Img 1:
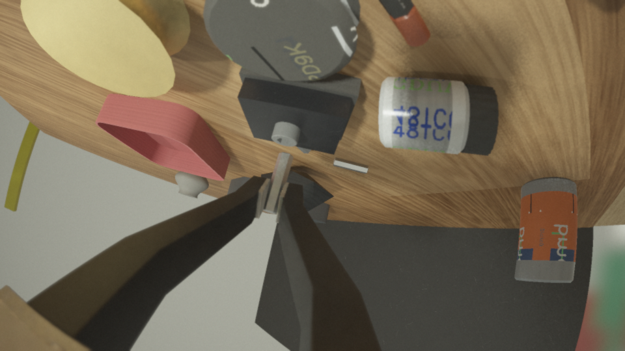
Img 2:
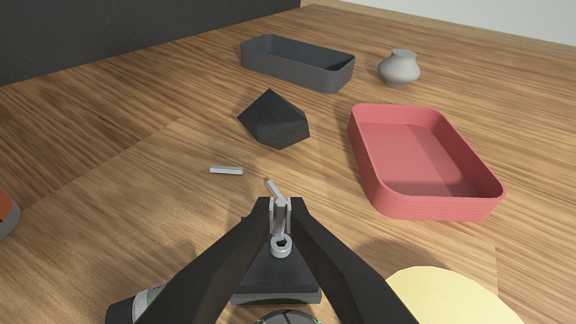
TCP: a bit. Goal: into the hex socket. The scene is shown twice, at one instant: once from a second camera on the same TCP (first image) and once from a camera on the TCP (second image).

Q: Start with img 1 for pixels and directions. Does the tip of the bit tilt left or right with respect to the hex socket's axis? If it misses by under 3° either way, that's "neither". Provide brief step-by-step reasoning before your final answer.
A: Tip at (286, 154)
30 mm back along its center line: (270, 209)
If it were straight, that would be at (272, 209)
The difference has a component of 2.1 px left
At about 1.99 px/mm, that's 2.1 / 1.99 = 1.1 mm
Its tail end leans asin(1.1 / 30) = 2° that way, so its tip points right
Answer: neither
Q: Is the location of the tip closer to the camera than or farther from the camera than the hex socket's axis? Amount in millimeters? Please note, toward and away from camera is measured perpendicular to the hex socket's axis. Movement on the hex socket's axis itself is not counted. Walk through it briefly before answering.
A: Img 1: tip at (286, 154), hex socket at (284, 141)
Img 2: tip at (277, 233), hex socket at (281, 241)
Let g be the gap along the axis, d the offset away from img 1's camera, and s the offset to the right in img 1
s ≈ 2.9 mm
In img 1 it looks 6.4 mm out along the axis: 0.94 g + 0.35 d = 6.4
In img 2 it looks 4.7 mm out along the axis: 0.53 g + 0.84 d + 0.04 s = 4.7
Solving: g = 6.2 mm, d = 1.5 mm
Answer: farther, 1.5 mm
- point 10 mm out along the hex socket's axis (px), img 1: (279, 159)
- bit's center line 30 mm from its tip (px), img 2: (281, 203)
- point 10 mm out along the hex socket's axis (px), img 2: (281, 232)
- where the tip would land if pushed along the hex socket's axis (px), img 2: (277, 239)
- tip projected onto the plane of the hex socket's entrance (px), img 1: (289, 143)
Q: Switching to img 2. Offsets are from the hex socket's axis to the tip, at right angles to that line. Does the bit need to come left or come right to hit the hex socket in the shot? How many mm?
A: Right, 2.8 mm
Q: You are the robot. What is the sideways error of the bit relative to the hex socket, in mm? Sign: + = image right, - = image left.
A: -2.8 mm
